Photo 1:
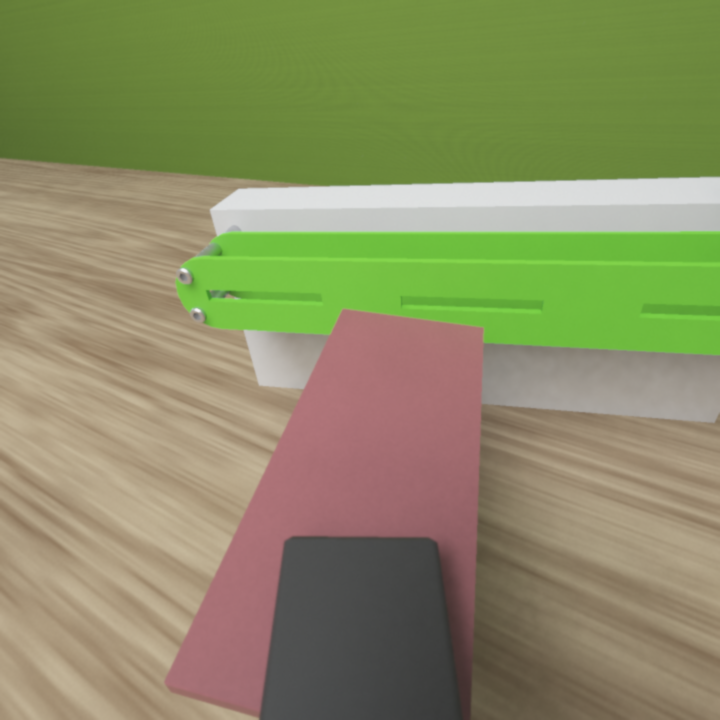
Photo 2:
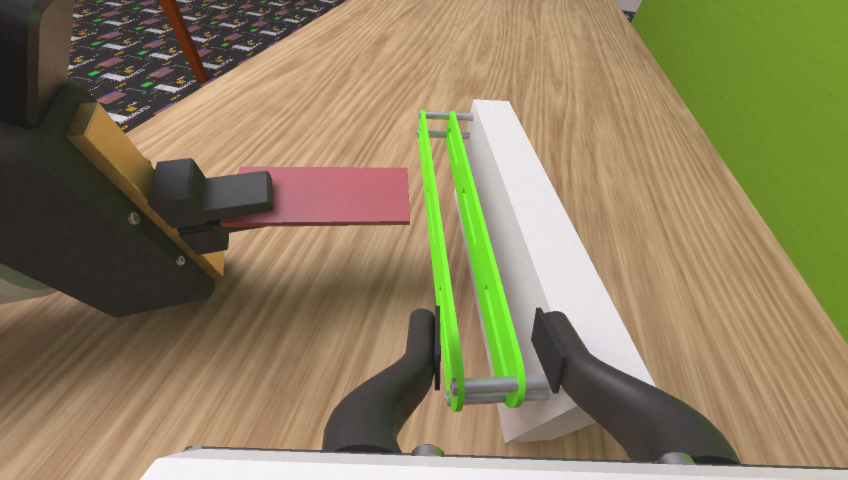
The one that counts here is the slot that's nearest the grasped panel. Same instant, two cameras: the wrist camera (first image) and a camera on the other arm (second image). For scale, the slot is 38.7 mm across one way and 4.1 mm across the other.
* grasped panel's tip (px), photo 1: [411, 322]
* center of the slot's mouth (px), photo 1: [469, 304]
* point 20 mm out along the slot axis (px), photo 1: [466, 345]
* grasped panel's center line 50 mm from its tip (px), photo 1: [374, 468]
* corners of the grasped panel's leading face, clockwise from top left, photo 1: [342, 307], [483, 326], [481, 337], [342, 318]
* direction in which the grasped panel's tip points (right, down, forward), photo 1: [0.22, -0.61, 0.76]
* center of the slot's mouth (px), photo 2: [430, 214]
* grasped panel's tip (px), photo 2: [408, 194]
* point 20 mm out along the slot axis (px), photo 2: [391, 214]
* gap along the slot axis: 10.7 mm
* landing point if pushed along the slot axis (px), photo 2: [428, 195]
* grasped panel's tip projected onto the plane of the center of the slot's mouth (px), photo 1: [416, 302]

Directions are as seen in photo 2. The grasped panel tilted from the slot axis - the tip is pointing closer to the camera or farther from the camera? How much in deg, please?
closer, 1 deg

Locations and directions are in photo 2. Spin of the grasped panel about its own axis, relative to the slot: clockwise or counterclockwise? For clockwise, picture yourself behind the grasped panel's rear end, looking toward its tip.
clockwise

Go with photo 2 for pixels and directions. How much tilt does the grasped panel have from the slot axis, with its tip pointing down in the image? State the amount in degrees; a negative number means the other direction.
-1

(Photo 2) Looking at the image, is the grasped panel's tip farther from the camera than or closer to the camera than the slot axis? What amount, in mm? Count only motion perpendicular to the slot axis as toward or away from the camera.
farther, 10.8 mm

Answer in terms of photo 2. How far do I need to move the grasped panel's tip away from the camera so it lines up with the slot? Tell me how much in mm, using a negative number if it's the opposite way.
-10.8
